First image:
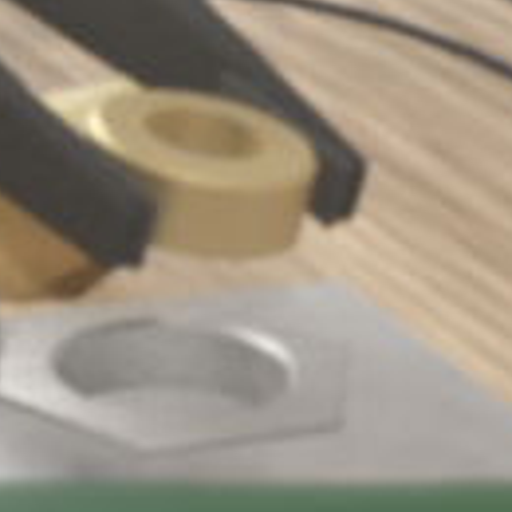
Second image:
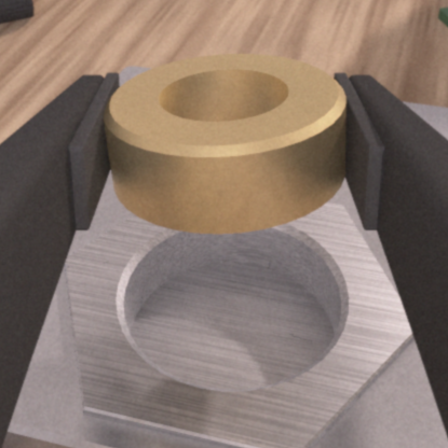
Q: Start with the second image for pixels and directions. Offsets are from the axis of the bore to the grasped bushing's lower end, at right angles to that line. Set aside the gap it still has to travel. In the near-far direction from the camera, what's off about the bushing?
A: It's too far from the camera.
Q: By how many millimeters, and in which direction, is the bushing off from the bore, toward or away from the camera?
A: 1 mm away from the camera
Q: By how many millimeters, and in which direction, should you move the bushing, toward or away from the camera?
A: 1 mm toward the camera
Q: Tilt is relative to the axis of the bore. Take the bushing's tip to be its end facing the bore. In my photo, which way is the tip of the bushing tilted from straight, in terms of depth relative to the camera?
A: Toward the camera
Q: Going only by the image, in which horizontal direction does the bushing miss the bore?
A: Leftward
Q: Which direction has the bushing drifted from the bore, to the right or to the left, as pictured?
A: It has drifted to the left.
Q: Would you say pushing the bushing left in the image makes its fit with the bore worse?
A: Yes
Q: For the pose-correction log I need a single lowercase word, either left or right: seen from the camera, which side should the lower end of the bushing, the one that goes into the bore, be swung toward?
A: left
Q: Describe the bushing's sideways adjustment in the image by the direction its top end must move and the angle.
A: Right, 4°
